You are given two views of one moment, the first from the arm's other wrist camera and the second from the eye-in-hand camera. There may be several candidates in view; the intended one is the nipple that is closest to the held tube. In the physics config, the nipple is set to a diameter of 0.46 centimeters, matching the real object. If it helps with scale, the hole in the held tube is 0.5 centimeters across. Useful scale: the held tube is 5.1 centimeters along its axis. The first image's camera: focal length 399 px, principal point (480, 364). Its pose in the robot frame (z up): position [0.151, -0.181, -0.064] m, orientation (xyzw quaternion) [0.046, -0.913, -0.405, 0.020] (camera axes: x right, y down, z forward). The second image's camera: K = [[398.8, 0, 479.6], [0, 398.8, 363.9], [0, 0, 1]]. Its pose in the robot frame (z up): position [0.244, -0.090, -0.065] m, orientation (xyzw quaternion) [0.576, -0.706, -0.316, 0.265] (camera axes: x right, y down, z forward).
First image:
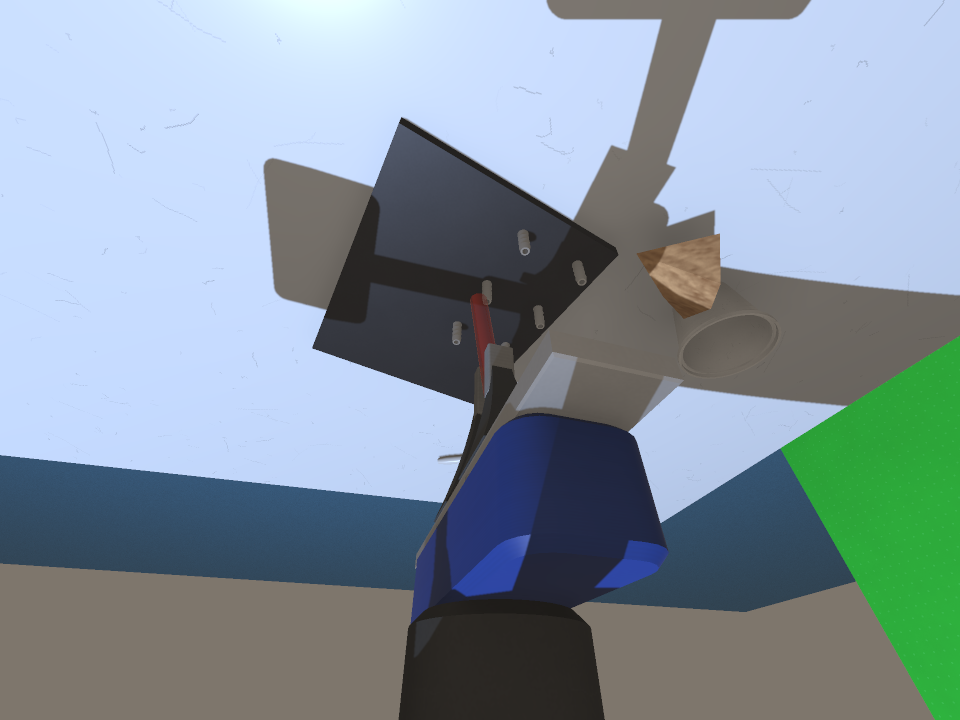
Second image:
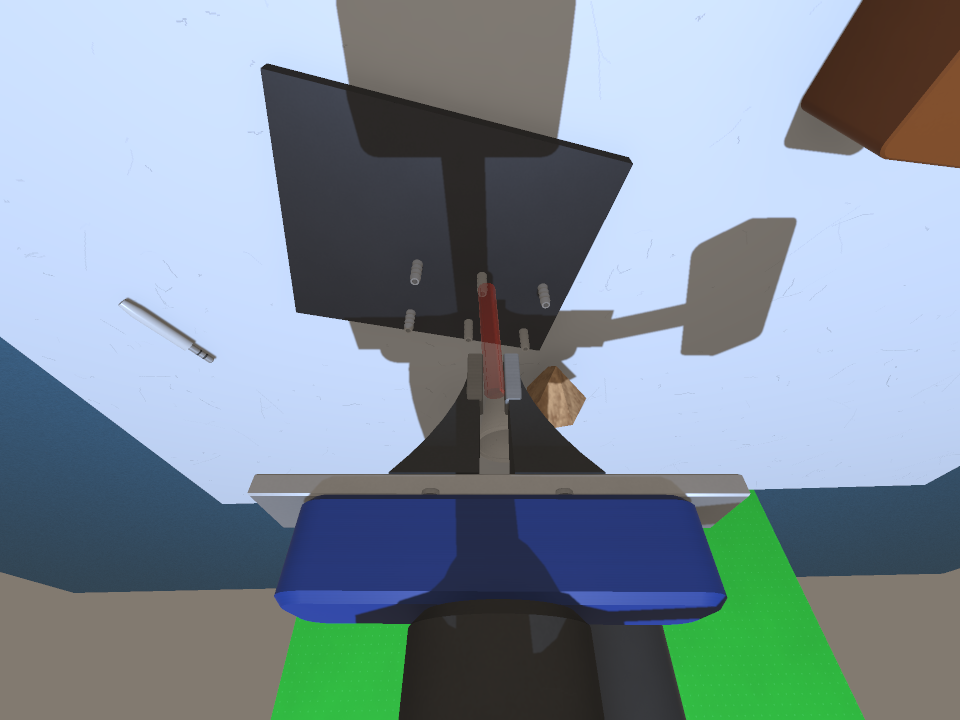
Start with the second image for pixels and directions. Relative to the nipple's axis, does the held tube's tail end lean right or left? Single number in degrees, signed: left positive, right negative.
-2
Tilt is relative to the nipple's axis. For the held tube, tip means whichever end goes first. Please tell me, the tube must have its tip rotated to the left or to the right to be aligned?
To the right.
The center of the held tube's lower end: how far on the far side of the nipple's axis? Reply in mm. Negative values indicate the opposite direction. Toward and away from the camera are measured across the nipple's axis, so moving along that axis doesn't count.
-4.4
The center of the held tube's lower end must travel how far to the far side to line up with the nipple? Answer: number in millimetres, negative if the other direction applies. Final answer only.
+4.4
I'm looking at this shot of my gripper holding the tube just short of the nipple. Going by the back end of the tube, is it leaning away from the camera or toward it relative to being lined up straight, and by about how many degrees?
Away from the camera, 6°
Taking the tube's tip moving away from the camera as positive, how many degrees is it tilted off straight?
-6°
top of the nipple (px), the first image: (487, 301)
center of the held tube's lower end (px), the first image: (478, 299)
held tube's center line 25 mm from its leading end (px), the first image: (485, 339)
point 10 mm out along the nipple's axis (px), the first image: (487, 316)
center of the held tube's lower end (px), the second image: (486, 288)
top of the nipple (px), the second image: (482, 293)
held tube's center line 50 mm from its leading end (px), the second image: (494, 390)
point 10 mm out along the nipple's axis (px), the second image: (482, 309)
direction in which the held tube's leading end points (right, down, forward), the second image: [-0.05, -0.81, 0.58]
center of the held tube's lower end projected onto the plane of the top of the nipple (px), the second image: (486, 285)
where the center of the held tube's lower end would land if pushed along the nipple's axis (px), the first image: (478, 296)
